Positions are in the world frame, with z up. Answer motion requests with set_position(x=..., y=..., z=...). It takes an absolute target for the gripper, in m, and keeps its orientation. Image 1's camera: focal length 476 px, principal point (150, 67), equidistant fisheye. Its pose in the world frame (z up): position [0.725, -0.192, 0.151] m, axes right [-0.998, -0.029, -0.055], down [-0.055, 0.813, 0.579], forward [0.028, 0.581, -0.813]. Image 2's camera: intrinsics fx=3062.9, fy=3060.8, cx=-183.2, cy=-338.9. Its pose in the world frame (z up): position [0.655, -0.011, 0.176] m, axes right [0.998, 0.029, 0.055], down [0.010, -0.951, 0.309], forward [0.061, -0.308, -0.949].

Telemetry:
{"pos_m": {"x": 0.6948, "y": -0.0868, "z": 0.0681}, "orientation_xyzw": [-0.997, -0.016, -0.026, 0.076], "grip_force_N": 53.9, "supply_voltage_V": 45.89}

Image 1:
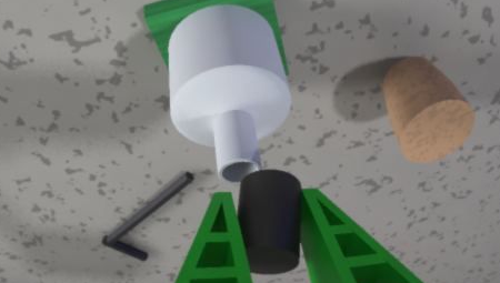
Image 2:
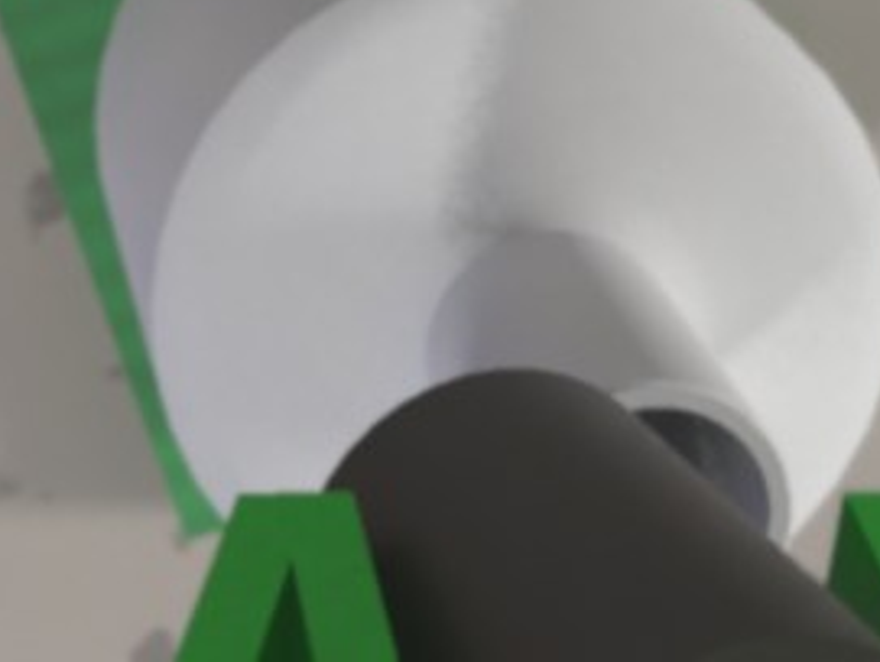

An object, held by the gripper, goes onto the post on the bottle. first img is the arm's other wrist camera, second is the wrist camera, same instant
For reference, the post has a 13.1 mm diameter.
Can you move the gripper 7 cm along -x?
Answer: set_position(x=0.6248, y=-0.0868, z=0.0681)

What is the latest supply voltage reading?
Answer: 45.89 V

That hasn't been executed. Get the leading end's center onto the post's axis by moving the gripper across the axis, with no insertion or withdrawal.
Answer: set_position(x=0.7034, y=-0.0871, z=0.0686)
